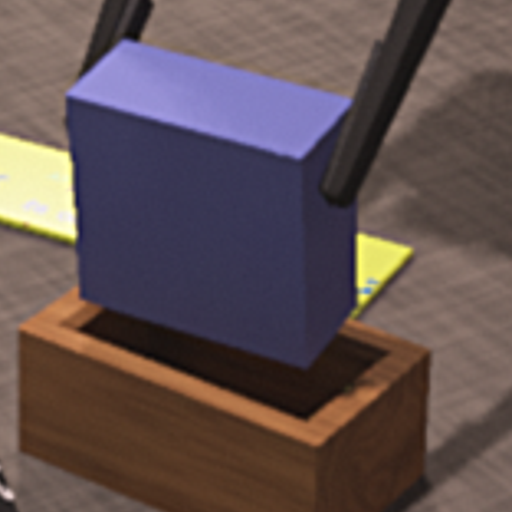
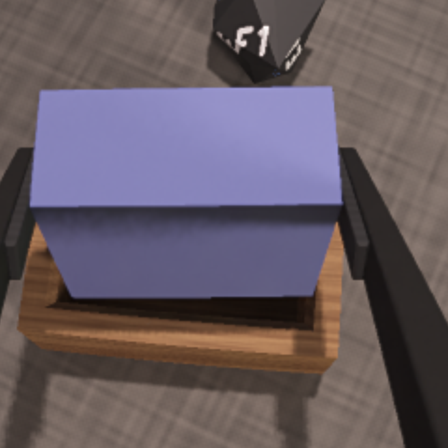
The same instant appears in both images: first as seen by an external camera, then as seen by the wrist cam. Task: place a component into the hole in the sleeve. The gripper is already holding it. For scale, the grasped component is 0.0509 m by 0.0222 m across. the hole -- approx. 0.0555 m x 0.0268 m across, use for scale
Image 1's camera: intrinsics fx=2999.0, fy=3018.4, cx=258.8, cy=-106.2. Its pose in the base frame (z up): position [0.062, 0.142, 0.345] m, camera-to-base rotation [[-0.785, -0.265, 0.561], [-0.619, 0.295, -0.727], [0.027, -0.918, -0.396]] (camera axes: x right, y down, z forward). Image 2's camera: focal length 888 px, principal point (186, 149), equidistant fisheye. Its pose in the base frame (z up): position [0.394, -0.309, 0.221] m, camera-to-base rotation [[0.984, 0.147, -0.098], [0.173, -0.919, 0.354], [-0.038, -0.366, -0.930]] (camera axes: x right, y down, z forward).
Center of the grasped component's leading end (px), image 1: (218, 303)
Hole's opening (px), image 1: (224, 338)
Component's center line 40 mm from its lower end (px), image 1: (211, 132)
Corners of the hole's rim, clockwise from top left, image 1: (71, 323), (149, 267), (378, 353), (304, 415)
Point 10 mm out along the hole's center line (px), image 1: (225, 294)
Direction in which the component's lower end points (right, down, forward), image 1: [0.03, 0.88, 0.48]
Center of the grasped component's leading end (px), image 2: (191, 248)
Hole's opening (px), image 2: (184, 252)
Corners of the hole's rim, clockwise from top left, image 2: (70, 186), (311, 205), (305, 321), (54, 299)
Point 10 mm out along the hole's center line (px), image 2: (182, 240)
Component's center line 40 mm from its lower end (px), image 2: (186, 165)
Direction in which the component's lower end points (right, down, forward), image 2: [0.03, 0.46, 0.89]
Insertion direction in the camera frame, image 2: [0.04, 0.37, 0.93]
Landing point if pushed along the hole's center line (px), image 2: (192, 256)
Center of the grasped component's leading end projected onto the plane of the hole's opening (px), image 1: (217, 333)
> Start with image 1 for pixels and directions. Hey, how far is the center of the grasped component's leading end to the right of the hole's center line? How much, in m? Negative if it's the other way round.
-0.0012
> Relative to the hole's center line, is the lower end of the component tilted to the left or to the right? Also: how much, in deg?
Right, 3°
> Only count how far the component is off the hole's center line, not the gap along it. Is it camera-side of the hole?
No.
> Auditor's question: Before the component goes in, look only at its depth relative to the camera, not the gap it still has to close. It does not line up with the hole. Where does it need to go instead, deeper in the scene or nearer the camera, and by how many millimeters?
Nearer the camera, 1.7 mm
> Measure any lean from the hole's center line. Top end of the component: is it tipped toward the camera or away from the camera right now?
toward
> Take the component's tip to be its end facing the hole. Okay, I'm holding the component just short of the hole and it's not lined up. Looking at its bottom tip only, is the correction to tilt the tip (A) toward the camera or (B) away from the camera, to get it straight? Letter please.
A
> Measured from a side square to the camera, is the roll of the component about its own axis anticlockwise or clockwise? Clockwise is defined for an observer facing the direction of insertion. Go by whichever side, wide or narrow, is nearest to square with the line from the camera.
Clockwise
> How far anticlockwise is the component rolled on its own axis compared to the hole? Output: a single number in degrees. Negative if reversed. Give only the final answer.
5
